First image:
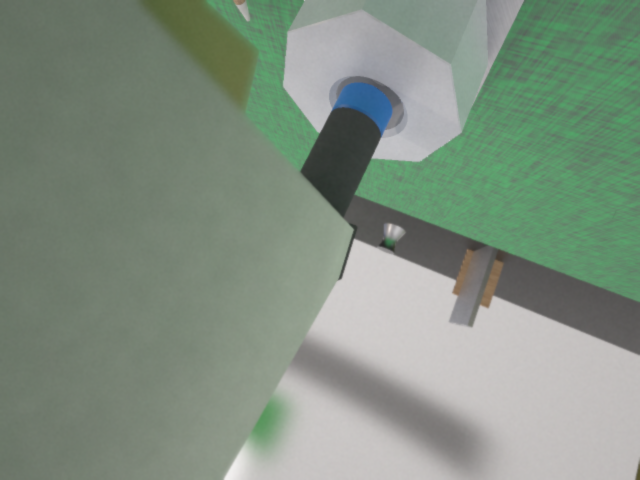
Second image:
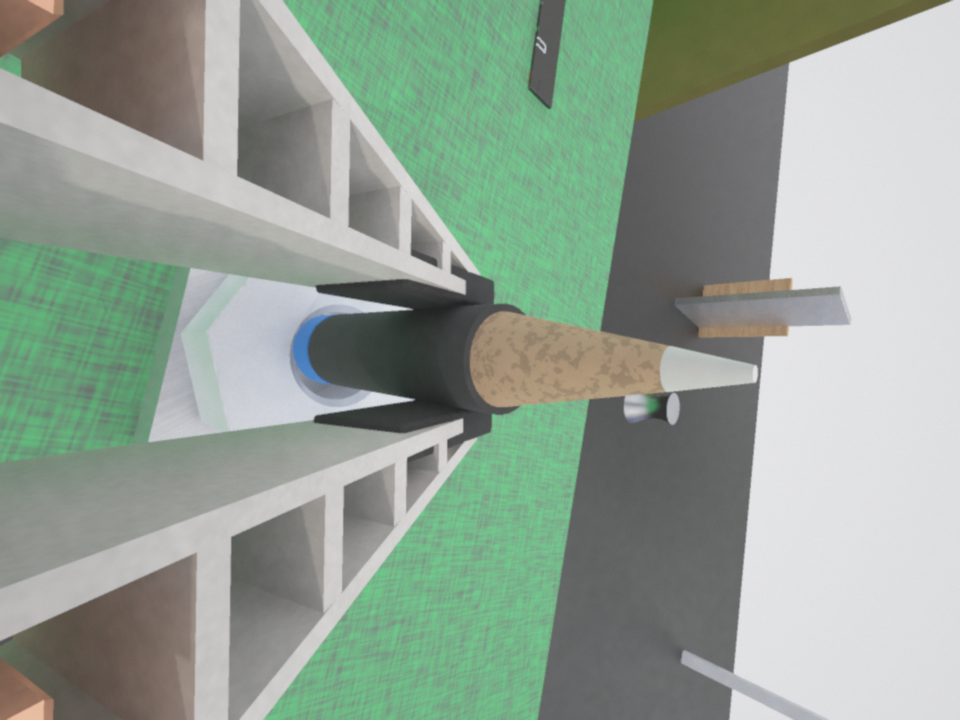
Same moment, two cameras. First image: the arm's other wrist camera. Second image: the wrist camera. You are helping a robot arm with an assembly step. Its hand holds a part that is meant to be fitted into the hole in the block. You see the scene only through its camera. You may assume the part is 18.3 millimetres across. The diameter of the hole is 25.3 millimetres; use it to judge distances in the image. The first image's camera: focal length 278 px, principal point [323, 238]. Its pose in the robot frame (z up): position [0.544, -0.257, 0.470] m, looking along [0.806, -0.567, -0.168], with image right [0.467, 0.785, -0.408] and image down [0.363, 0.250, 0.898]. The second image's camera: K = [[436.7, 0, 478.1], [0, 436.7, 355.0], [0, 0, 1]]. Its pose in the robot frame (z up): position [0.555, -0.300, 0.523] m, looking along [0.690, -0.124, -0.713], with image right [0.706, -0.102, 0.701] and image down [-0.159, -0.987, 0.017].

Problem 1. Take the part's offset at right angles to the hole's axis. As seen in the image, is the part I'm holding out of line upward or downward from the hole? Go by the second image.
upward
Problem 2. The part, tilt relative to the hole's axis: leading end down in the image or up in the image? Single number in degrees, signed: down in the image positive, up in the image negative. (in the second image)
-1
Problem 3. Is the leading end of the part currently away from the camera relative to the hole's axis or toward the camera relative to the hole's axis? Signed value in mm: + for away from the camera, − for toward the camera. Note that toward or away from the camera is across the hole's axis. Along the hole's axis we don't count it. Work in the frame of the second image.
-6
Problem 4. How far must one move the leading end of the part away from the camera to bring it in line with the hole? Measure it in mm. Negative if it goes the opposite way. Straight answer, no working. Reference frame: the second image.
6
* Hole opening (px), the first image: [366, 110]
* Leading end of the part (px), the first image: [367, 102]
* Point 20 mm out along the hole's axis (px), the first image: [344, 158]
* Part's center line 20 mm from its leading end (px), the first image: [341, 153]
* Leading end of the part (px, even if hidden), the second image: [325, 348]
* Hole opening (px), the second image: [341, 355]
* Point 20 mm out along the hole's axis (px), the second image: [379, 357]
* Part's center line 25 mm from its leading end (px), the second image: [373, 351]
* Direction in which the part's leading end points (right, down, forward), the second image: [-0.70, -0.04, 0.72]
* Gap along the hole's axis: 2 mm
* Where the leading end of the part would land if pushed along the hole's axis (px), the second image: [322, 348]
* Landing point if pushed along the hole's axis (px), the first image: [368, 98]
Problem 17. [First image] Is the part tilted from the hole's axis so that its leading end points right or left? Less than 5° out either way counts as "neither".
neither
